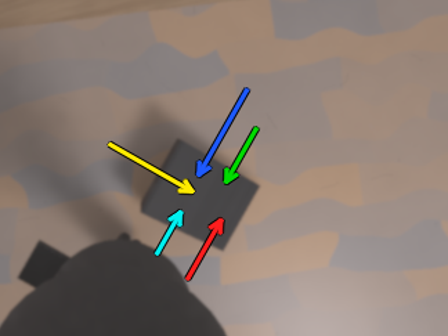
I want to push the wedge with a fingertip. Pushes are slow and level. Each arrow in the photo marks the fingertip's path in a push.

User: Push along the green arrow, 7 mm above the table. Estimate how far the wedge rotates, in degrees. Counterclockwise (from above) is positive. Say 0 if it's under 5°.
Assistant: -19
